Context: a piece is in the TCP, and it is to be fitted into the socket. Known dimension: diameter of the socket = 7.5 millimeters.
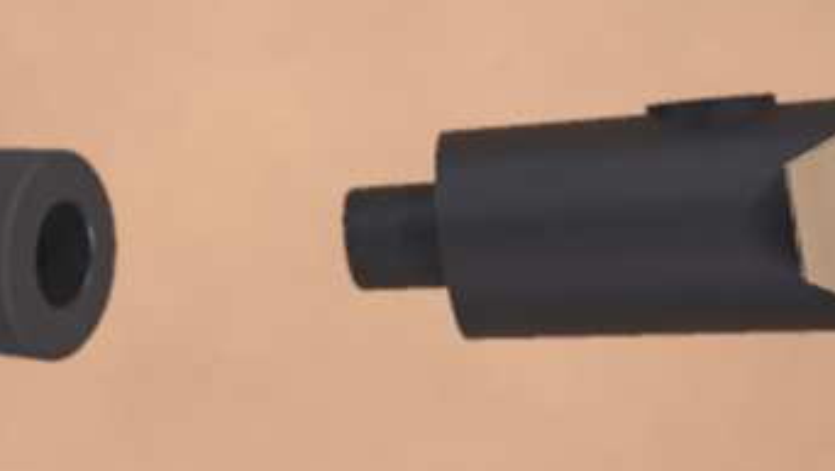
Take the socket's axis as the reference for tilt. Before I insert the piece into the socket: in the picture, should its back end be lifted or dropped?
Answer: Dropped
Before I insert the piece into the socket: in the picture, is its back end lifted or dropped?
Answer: Lifted
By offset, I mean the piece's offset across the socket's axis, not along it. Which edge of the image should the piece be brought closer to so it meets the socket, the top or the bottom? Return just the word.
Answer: bottom
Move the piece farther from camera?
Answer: No
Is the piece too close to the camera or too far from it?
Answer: Too far
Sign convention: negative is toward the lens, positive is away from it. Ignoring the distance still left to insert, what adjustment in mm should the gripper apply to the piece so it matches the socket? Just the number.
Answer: -1.5
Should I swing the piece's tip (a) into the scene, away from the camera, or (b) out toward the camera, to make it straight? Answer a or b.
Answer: a
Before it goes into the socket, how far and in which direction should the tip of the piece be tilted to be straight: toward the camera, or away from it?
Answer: 7° away from the camera
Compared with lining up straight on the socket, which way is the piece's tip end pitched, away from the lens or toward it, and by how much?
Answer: Toward the lens, 7°
